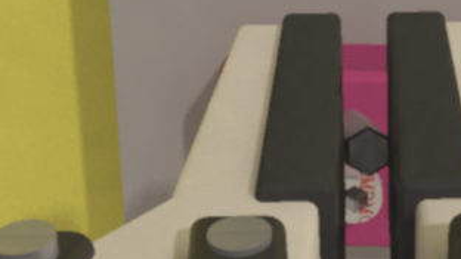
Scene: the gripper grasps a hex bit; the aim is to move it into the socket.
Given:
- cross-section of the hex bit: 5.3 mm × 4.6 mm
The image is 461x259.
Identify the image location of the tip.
(351,124)
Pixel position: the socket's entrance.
(354,199)
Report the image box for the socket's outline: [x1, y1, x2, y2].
[340, 186, 368, 212]
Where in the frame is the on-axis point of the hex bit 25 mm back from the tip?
(355,131)
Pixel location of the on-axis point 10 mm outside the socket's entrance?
(354,231)
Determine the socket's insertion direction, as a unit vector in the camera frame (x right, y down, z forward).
[-0.02, -0.40, 0.92]
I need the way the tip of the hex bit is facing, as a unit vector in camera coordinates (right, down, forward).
[-0.05, 0.03, 1.00]
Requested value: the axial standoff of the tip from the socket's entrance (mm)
1.1
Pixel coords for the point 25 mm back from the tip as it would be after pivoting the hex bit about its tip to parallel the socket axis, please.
(350,203)
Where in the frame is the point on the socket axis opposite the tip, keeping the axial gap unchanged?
(354,202)
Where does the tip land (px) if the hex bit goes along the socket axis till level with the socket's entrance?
(351,121)
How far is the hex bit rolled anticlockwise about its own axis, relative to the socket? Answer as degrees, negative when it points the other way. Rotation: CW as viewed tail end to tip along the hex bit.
2
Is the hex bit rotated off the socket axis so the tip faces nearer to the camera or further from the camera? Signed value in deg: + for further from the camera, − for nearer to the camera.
25
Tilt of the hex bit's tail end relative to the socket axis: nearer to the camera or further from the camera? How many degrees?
25° nearer
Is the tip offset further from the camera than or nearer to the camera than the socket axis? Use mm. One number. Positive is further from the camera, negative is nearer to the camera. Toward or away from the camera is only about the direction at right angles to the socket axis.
-15.0
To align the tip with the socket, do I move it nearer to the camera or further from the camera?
further
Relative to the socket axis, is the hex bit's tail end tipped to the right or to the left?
right
